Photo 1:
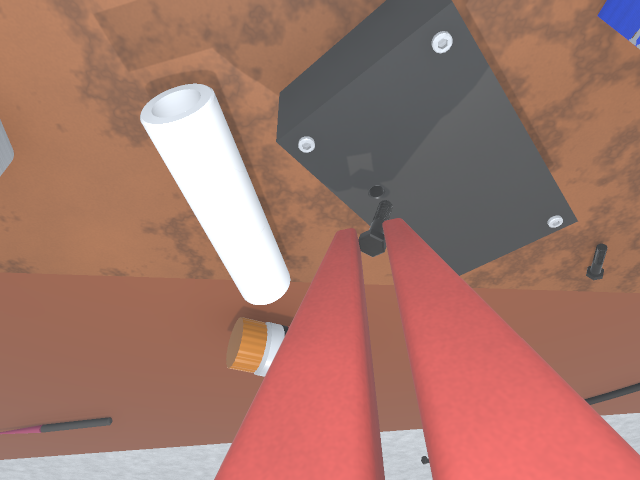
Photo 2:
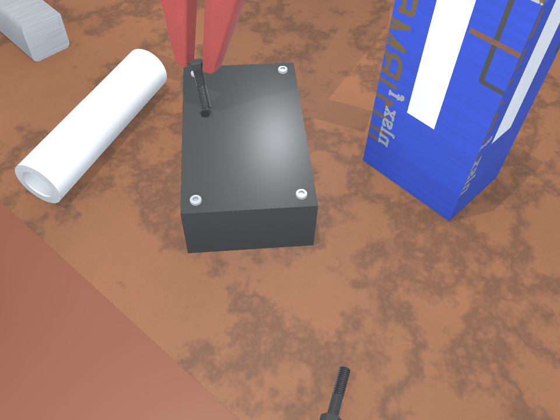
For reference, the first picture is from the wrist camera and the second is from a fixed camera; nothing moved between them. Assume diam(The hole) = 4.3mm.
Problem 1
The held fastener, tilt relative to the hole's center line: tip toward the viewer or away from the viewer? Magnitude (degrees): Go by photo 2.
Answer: Toward, 21°
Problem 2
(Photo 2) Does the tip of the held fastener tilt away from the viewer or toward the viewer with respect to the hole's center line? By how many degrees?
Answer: Toward, 21°
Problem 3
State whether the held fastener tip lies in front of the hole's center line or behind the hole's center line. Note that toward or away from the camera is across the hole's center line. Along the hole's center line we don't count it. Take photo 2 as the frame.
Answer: In front
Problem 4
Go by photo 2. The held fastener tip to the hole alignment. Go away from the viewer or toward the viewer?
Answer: Away
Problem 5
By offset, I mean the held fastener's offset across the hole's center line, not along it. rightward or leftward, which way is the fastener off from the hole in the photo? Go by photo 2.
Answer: rightward
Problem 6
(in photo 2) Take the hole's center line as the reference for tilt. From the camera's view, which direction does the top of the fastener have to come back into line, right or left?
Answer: Right
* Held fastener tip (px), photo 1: [385, 205]
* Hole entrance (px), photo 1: [376, 192]
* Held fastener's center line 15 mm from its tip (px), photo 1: [375, 235]
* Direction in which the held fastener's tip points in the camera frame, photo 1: [0.30, -0.57, 0.76]
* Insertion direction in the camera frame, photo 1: [-0.03, -0.73, 0.68]
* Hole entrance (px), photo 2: [205, 113]
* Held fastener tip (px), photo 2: [206, 108]
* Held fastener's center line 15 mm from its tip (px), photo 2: [198, 72]
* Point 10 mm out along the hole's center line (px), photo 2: [203, 94]
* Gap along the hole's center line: 4.6 mm
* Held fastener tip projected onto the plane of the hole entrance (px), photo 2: [207, 116]
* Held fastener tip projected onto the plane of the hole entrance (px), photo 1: [383, 194]
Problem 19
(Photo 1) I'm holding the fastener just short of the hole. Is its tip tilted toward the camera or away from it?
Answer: Away from the camera.
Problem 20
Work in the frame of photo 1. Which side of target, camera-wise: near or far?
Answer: Far.
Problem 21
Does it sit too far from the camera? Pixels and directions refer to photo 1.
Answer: Yes.
